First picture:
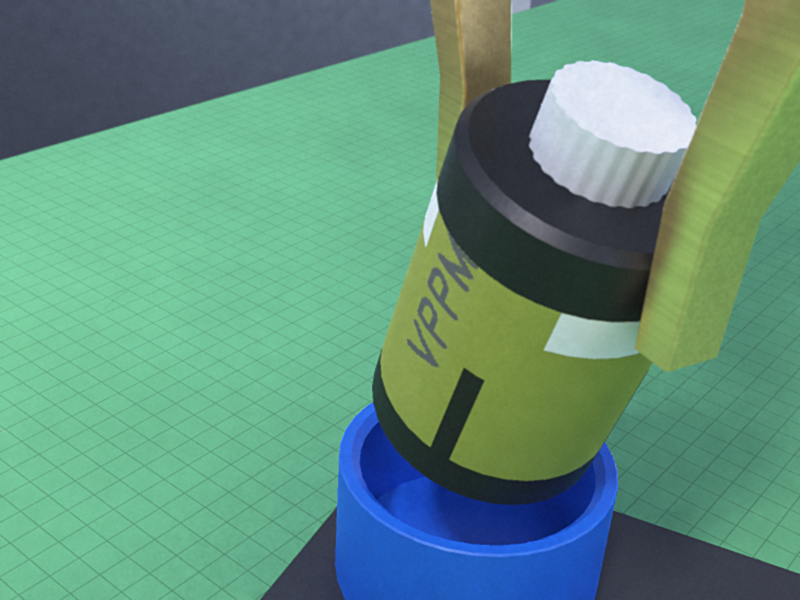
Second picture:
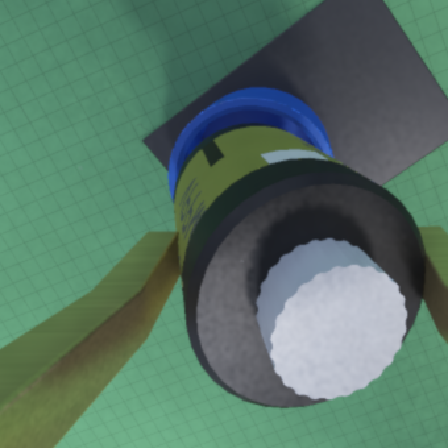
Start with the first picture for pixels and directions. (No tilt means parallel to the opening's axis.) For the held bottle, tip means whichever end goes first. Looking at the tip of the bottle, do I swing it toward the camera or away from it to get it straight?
Toward
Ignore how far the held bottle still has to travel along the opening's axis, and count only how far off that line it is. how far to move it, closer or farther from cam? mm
farther, 0.8 mm
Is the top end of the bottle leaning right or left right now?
Right
